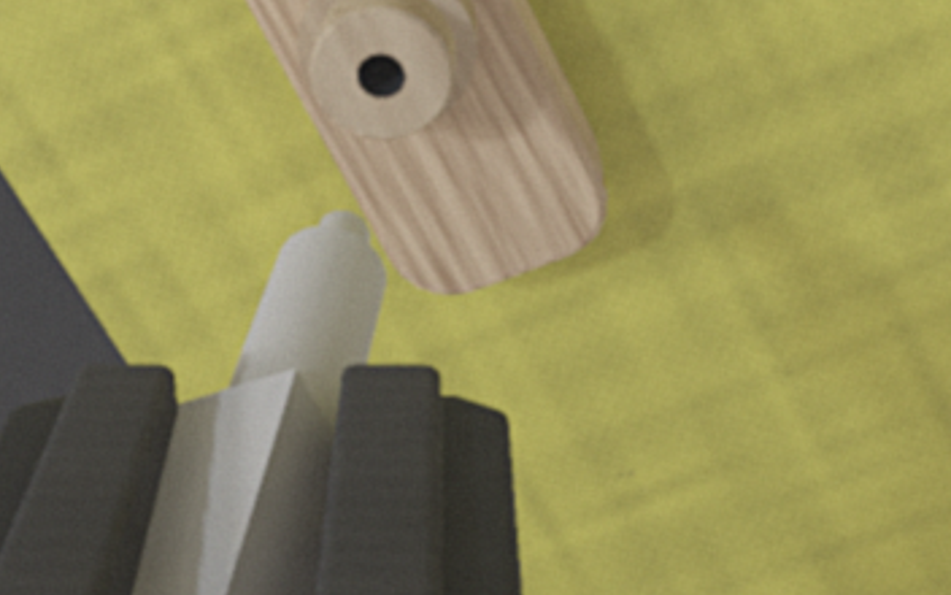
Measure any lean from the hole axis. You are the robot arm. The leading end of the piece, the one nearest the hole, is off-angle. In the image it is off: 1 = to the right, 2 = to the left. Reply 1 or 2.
1

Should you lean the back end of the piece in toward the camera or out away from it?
toward

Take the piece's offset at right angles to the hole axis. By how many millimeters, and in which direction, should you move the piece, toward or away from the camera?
1.2 mm toward the camera

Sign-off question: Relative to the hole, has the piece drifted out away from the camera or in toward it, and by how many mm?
Out away from the camera, 1.2 mm
